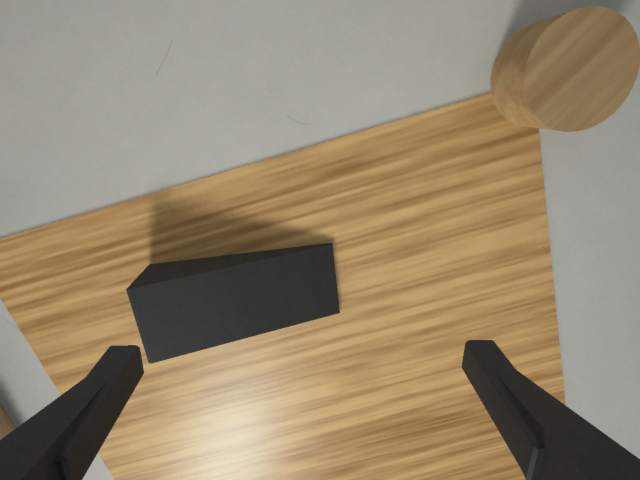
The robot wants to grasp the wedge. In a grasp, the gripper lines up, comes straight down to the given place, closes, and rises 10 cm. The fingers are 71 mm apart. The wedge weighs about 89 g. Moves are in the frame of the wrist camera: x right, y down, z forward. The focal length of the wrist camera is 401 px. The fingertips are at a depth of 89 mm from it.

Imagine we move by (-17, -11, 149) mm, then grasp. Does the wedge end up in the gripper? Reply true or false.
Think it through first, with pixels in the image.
Open fingertips: (224, 265) and (344, 264)
Their height above the table: 8 mm
Way in: a finger hits the wedge at (208, 280).
Answer: false

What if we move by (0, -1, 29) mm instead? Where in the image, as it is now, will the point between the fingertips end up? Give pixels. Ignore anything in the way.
(308, 325)

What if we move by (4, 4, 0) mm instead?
(321, 374)

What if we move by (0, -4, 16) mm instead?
(307, 324)
